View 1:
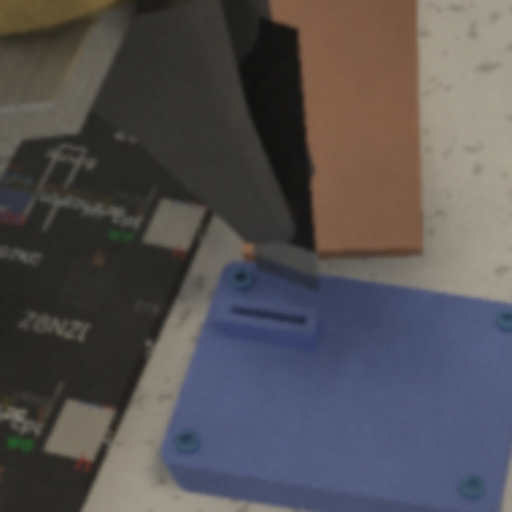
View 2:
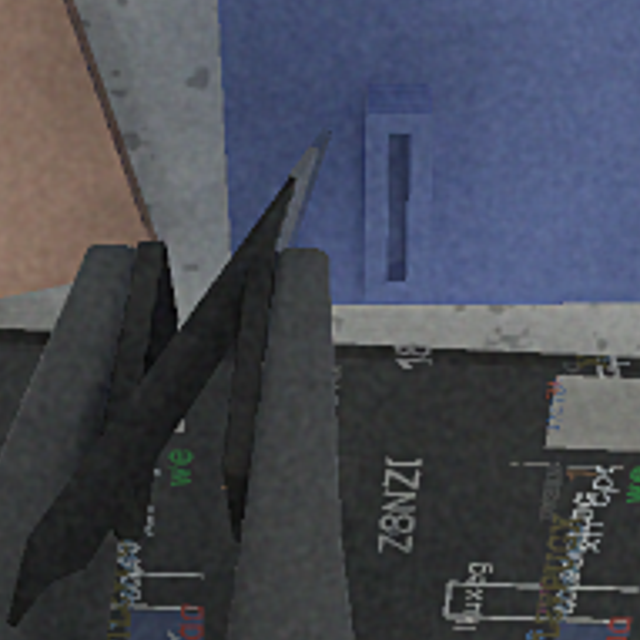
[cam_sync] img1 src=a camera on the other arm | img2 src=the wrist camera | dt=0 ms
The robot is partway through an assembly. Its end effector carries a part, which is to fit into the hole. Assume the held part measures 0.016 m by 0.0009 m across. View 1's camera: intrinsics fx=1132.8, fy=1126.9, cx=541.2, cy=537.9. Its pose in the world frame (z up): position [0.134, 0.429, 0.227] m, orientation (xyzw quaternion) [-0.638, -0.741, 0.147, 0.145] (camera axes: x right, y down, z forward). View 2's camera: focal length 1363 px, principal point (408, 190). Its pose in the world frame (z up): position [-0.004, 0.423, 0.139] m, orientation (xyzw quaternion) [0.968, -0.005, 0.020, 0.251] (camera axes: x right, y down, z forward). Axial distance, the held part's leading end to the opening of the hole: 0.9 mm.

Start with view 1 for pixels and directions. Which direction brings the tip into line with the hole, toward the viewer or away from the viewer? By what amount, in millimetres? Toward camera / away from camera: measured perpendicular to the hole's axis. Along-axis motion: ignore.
Toward, 6.9 mm
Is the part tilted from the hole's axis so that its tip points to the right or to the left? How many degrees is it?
Left, 8.5 deg
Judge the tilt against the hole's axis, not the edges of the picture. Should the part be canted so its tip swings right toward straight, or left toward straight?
Right
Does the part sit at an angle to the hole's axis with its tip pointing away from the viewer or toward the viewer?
Toward
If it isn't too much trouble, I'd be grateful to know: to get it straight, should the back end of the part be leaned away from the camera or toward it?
Toward
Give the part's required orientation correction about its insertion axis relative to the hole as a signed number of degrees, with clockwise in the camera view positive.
-17.0°
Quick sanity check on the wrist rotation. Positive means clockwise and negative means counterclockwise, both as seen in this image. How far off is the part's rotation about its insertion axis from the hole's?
17.0°
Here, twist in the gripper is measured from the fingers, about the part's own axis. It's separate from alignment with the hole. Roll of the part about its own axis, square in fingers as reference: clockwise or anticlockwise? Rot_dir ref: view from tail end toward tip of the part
Clockwise
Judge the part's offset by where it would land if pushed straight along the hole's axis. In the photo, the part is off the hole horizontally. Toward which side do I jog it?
The left side
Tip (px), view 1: (288, 279)
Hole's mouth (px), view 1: (267, 314)
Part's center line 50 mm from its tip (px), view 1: (264, 58)
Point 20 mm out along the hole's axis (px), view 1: (248, 256)
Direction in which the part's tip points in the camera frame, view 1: [-0.08, 0.65, 0.76]
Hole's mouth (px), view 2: (398, 211)
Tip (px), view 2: (305, 196)
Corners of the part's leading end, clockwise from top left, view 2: (323, 127), (332, 131), (289, 260), (280, 257)
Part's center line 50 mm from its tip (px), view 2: (69, 540)
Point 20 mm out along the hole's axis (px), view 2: (406, 325)
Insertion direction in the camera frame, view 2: [-0.04, -0.49, 0.87]
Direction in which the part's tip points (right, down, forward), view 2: [0.25, -0.46, 0.85]
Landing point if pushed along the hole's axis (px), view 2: (305, 191)
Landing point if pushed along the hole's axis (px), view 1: (288, 281)
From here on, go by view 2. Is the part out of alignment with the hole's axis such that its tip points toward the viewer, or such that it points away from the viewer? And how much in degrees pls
Away, 0.6 deg
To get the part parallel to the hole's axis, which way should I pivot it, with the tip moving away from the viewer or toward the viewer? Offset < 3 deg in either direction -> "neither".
neither
